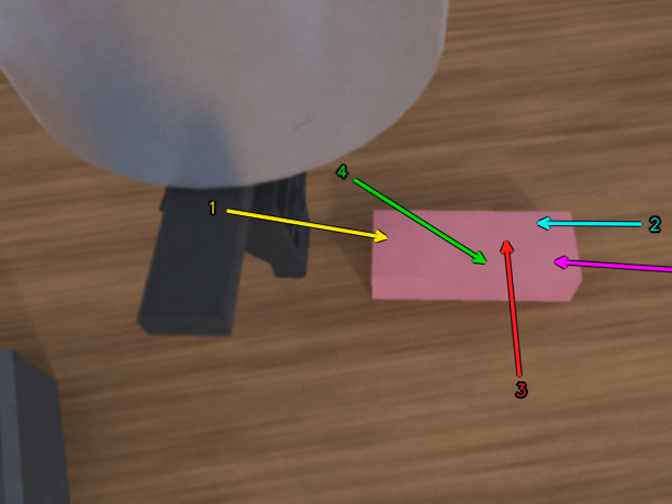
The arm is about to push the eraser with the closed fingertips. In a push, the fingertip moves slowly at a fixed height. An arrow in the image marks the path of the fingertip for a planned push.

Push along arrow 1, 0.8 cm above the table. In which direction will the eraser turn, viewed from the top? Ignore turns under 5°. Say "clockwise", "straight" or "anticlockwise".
straight

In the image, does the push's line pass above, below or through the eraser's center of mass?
Through it

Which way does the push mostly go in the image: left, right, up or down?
right

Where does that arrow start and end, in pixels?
From (228, 210) to (384, 237)
